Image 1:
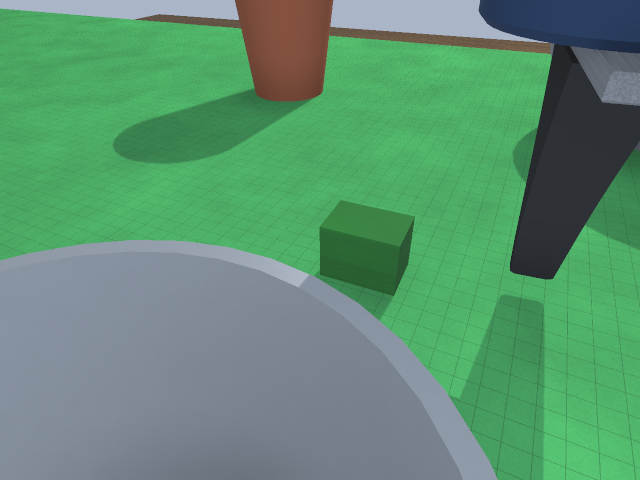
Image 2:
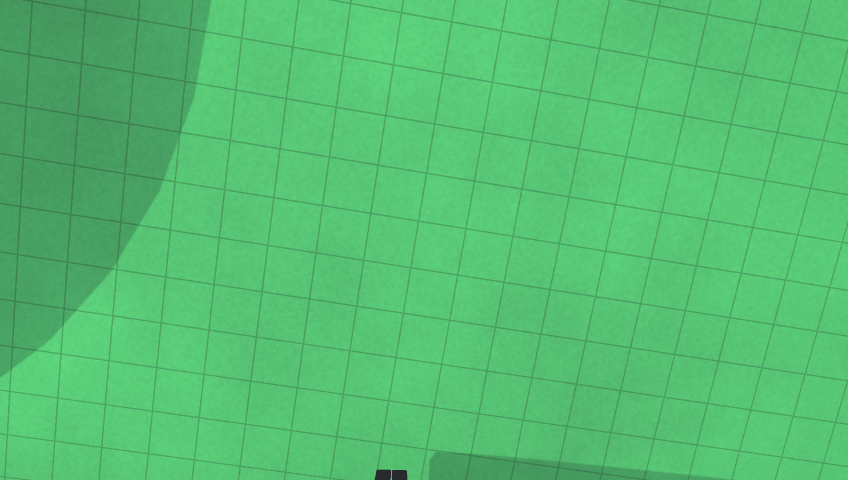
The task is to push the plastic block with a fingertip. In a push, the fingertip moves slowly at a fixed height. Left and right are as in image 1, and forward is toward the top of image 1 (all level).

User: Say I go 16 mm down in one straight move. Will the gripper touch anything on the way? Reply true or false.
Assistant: true
